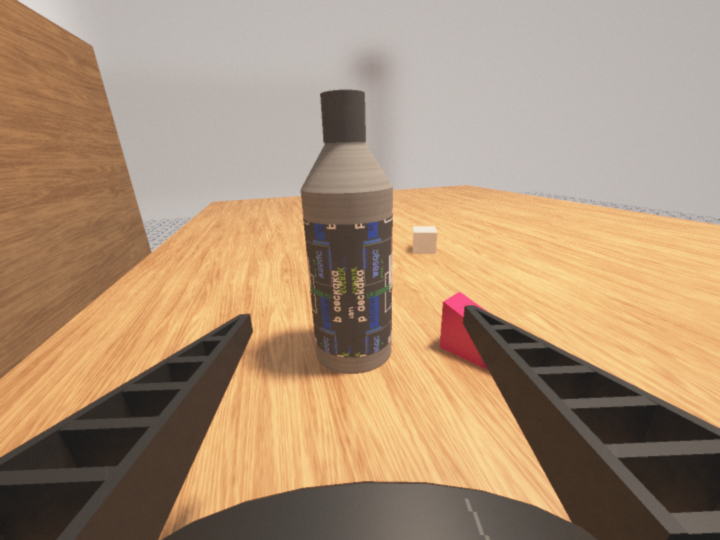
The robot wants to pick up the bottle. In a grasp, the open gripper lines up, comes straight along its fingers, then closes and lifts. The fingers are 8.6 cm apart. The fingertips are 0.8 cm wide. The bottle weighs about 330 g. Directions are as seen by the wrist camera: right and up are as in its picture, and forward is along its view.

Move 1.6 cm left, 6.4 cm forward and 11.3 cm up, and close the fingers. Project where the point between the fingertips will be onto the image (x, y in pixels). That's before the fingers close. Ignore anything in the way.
[331, 118]

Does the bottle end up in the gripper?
No

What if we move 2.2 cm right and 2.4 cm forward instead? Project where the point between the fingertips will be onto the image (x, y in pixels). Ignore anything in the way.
[403, 310]

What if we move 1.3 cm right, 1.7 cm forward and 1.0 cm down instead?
[387, 333]

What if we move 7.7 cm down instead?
[358, 509]

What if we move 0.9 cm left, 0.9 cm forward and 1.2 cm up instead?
[337, 288]

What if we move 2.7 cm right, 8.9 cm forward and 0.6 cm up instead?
[398, 289]

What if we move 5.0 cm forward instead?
[358, 304]

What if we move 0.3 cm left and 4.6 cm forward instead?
[353, 305]

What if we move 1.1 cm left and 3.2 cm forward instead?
[335, 308]
